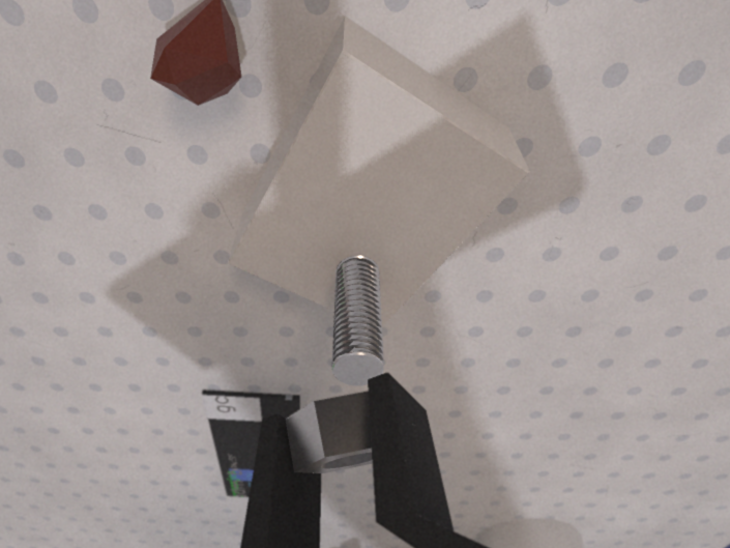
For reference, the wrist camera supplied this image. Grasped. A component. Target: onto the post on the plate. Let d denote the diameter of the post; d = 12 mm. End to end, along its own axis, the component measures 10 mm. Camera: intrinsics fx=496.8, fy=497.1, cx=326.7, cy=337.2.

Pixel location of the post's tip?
[357, 370]

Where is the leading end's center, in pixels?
[341, 408]

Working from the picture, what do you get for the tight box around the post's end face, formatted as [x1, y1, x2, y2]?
[332, 353, 383, 386]

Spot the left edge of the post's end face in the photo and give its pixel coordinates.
[331, 370]

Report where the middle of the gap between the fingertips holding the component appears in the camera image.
[342, 415]

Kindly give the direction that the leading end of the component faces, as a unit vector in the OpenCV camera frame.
[-0.19, -0.90, 0.38]

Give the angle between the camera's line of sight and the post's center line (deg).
50 degrees

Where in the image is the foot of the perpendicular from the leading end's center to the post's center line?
[357, 425]

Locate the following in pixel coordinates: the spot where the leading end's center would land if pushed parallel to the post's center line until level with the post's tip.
[343, 353]

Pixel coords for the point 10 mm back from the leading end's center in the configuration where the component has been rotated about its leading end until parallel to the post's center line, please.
[340, 453]

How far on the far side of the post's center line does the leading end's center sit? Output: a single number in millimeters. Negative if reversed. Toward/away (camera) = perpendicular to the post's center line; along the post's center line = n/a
-5.9

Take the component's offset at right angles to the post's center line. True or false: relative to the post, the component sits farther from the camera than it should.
False

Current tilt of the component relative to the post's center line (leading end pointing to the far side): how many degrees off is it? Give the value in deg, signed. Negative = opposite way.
-21

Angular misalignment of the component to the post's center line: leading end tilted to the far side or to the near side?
near side

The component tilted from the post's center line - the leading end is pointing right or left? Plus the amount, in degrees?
left, 13 degrees

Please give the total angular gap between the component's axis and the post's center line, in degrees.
24 degrees
